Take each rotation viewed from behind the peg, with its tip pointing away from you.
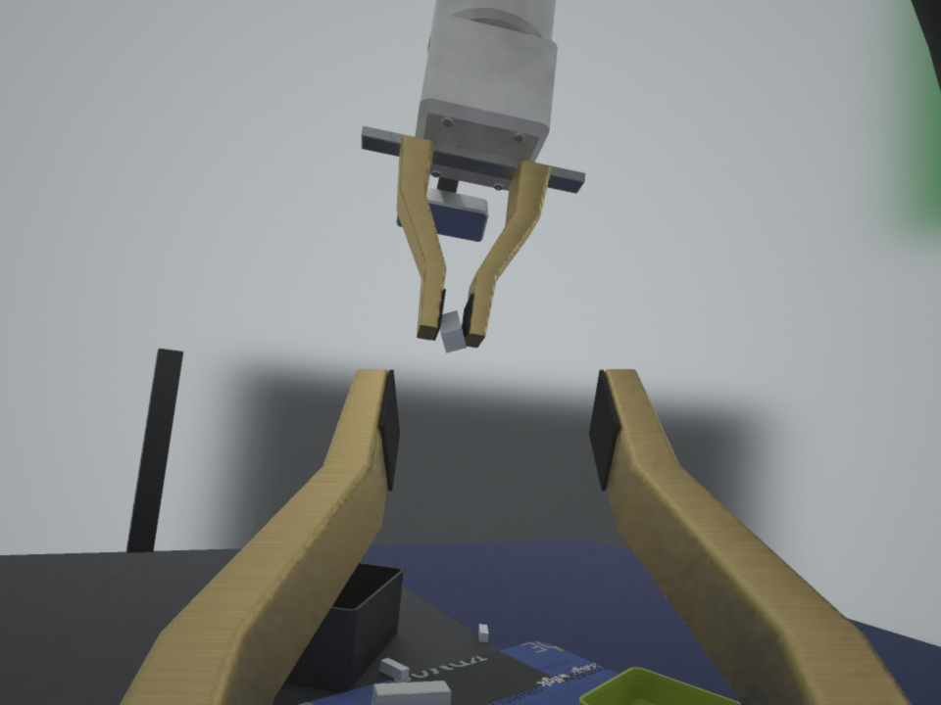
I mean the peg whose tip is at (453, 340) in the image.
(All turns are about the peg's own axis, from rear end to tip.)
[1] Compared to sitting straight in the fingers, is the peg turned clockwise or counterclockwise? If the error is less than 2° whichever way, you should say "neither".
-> clockwise
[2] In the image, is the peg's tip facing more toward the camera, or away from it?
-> toward
